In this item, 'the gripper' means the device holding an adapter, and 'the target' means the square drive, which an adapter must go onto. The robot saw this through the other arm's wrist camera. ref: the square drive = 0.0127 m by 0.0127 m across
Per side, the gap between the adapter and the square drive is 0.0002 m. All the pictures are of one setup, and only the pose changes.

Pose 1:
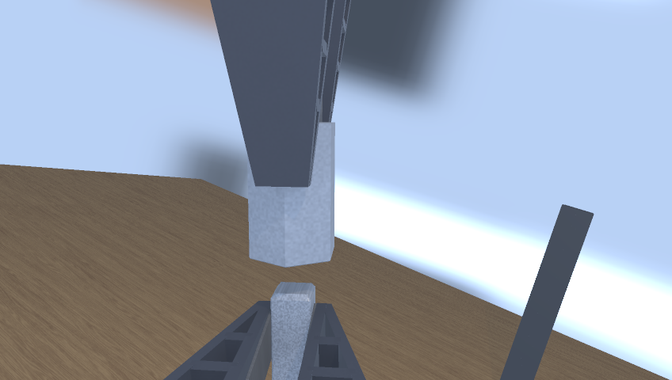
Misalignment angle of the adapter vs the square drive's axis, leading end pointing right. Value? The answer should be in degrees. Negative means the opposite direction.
0
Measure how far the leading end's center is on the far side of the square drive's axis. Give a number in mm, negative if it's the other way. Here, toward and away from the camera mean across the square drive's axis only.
0.0

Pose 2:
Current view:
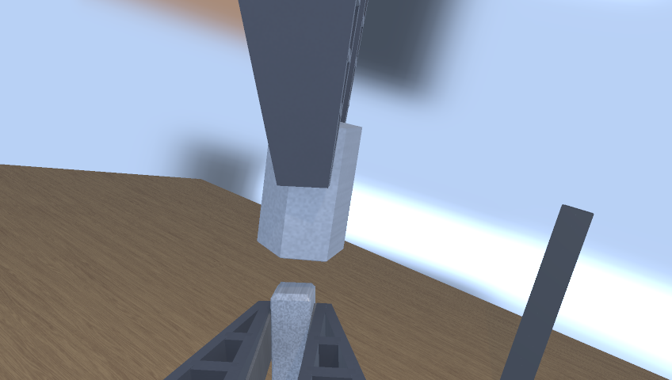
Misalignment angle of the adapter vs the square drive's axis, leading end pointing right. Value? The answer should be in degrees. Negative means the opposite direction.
-8
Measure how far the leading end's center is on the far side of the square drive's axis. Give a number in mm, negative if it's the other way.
+5.0

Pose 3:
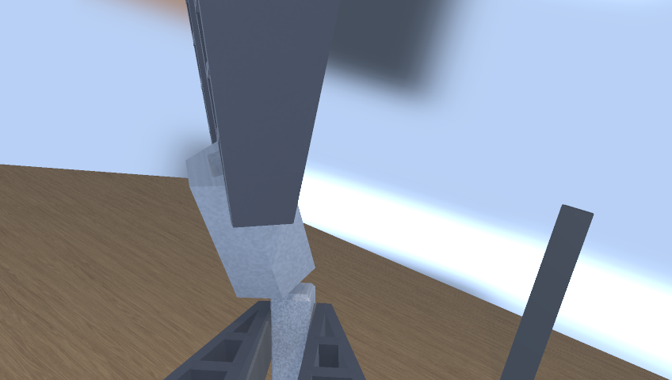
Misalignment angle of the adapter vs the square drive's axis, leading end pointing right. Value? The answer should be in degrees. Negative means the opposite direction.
+13
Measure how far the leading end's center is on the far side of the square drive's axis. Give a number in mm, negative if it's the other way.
-1.6
